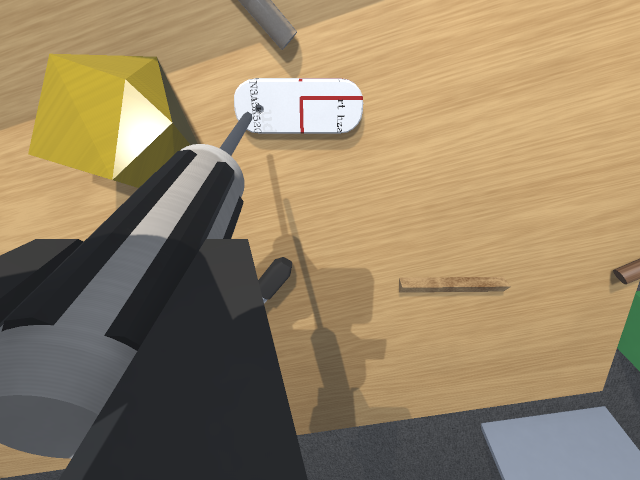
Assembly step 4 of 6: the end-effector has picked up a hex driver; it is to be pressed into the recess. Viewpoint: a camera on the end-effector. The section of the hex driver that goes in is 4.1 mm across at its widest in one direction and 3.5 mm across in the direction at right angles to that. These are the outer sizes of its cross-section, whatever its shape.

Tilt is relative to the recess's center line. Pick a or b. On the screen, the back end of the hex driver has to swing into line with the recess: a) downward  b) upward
b

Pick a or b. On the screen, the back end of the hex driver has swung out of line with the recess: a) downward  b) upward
a

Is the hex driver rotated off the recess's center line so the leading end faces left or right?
Left

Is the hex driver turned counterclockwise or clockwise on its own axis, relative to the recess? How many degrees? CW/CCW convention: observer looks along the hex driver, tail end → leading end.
Can't tell exactly from this view: somewhere between 22 degrees clockwise and 8 degrees counterclockwise. A closer look or another angle would help.

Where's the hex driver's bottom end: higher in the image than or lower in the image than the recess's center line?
Higher

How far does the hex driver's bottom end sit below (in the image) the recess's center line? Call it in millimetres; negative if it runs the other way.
-2.2

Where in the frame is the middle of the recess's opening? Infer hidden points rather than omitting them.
x=259, y=109

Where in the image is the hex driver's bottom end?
x=248, y=116

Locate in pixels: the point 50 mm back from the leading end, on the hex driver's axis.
x=222, y=156

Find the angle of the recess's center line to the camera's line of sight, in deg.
14 degrees

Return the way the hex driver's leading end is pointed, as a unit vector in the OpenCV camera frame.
[-0.04, -0.56, 0.83]

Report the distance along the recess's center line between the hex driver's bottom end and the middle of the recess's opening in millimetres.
Hard to tell when looking along the axis: probably 13 to 32 mm. A look from the side would help.

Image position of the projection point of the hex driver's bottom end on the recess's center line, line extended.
x=248, y=121

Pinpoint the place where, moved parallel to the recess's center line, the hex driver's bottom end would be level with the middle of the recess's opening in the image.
x=259, y=104
